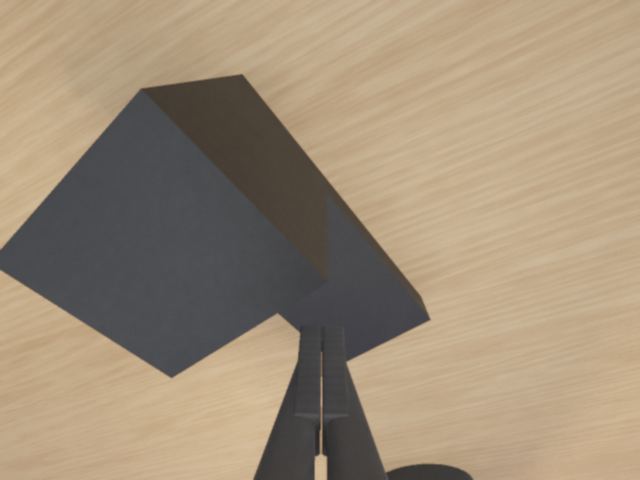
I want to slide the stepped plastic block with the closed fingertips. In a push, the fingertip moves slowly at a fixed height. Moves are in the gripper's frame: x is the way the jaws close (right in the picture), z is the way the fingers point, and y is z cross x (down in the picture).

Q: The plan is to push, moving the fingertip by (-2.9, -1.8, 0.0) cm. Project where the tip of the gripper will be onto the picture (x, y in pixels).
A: (210, 293)

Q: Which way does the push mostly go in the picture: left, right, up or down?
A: left

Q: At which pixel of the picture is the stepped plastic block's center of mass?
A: (256, 235)

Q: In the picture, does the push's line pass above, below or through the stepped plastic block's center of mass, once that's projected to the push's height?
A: Through it

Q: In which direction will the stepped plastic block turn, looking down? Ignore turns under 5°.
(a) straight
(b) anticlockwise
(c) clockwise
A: a

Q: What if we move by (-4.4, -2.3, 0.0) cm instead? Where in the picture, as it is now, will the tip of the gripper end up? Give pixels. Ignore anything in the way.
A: (147, 279)

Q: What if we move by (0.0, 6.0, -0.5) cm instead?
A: (320, 470)

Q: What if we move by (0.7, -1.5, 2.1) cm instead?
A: (345, 260)
